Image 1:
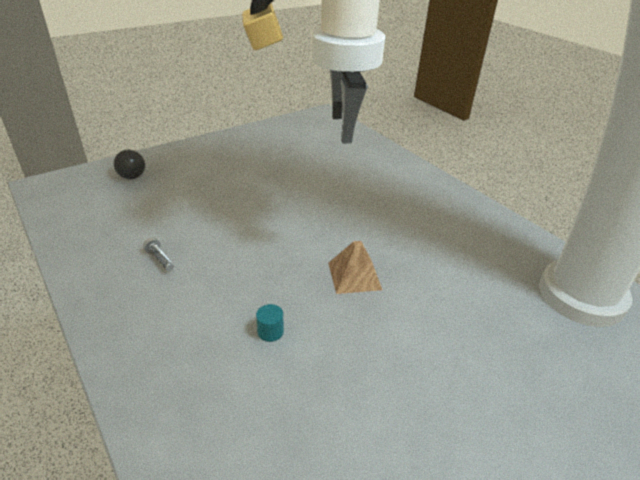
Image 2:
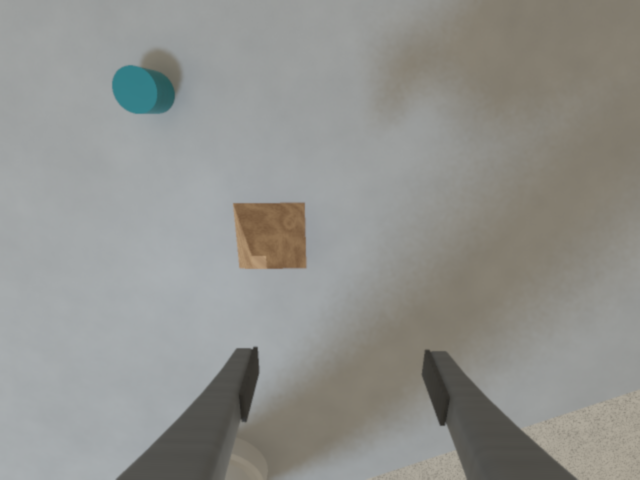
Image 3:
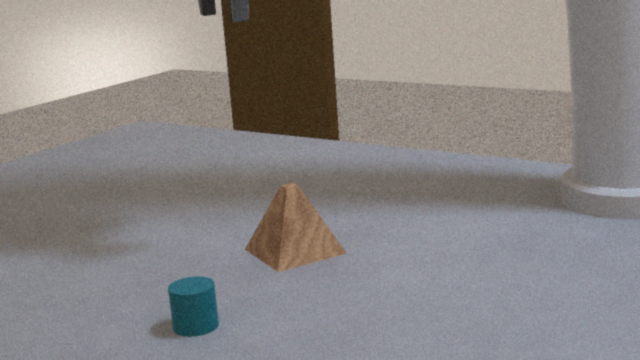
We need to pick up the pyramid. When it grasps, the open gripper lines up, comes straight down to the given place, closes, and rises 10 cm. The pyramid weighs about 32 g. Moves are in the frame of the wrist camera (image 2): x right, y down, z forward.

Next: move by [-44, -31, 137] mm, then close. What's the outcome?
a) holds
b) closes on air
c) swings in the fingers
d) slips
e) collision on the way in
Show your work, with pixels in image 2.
Open fingertips: [231, 248] and [302, 248]
Their height above the table: 21 mm
Way in: clear.
The fingers overlap it by 27 mm from their tips.
Width at the pads: 32 mm
Once gripped, the pads press on it about 25° from head-on.
Weight: about 32 g
Center of mass: [267, 243], 1 mm horizontally from the middle of where it's gripped
The pads can hold that.
Answer: a
